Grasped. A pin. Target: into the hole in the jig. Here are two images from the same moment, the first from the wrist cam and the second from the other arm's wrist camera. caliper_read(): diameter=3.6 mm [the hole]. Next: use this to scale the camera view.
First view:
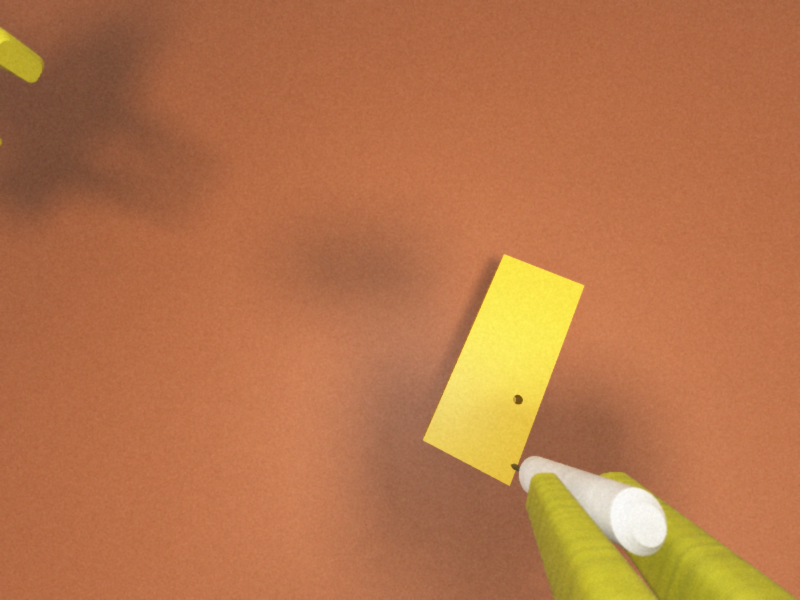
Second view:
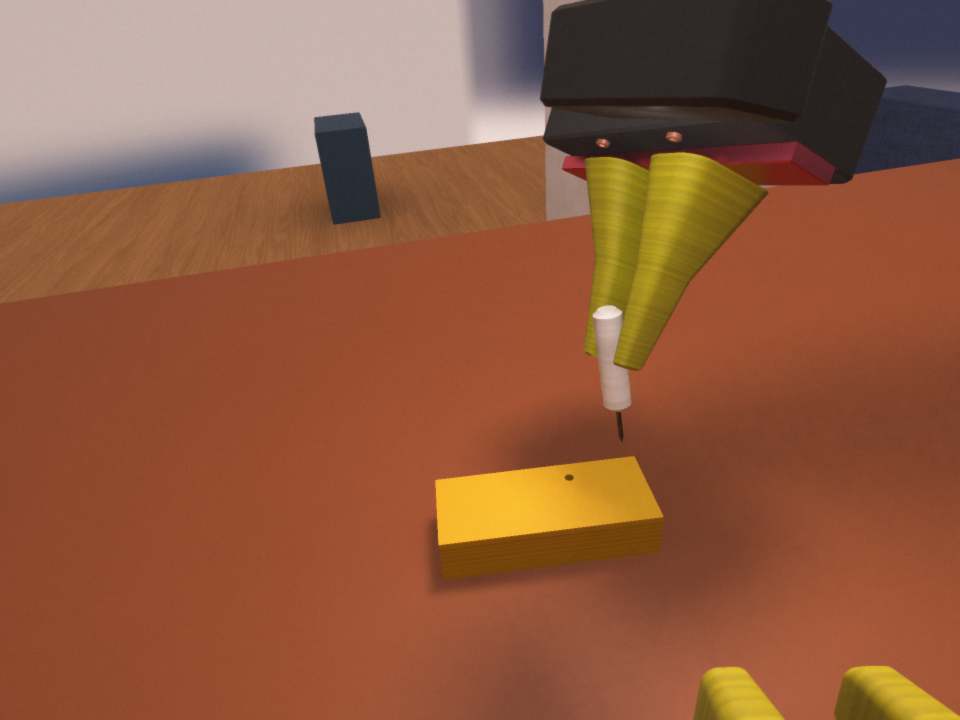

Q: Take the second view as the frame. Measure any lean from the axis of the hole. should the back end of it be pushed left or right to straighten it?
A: right
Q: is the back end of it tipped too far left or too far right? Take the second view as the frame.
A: left
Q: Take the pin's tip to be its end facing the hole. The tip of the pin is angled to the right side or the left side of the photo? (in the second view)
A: It is angled to the right side.
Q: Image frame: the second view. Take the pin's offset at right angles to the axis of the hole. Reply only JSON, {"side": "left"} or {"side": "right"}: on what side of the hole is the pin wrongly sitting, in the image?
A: {"side": "right"}
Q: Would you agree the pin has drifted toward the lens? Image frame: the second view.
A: No
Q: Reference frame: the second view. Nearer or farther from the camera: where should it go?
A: nearer
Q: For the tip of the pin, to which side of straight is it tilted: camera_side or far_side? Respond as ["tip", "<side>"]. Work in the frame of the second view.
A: ["tip", "camera_side"]
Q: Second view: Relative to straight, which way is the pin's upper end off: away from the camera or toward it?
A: Its upper end is off away from the camera.
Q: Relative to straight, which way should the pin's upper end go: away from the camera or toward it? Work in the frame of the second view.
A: Its upper end should go toward the camera.
